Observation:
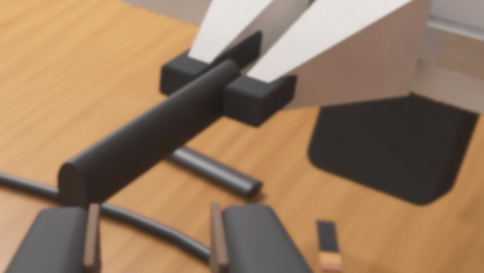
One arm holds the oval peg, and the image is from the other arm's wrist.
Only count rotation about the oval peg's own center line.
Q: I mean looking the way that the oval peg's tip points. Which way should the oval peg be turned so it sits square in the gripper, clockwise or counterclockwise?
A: Counterclockwise
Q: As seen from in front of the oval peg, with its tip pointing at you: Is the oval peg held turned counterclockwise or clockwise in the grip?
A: Counterclockwise
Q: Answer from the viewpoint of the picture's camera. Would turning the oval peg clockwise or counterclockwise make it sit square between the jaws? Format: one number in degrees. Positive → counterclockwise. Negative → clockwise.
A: -12
